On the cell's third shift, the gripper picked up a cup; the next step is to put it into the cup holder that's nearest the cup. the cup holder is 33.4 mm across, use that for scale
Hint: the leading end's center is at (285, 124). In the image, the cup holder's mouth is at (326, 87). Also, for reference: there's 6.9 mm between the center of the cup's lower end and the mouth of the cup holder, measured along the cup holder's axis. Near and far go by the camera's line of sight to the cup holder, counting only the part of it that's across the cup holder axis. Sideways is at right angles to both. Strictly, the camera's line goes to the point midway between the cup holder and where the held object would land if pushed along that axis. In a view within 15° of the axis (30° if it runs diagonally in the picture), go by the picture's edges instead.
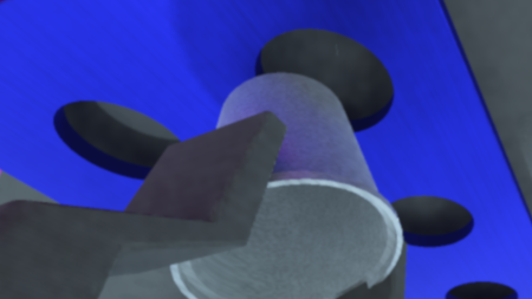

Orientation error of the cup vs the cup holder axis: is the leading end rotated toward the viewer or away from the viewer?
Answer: away
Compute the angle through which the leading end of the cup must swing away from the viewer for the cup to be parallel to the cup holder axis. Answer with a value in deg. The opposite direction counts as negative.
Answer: -15
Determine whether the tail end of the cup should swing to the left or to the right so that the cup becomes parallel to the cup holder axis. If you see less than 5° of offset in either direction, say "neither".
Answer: left
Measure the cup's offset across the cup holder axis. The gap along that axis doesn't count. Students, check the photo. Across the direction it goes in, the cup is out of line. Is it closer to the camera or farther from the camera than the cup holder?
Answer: Farther
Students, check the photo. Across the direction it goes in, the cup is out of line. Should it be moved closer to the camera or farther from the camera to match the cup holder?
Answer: Closer
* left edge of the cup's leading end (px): (221, 112)
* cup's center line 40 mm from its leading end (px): (295, 248)
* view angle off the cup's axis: 35°
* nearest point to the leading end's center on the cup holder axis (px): (320, 106)
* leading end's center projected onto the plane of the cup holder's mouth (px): (292, 105)
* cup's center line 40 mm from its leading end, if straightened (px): (235, 271)
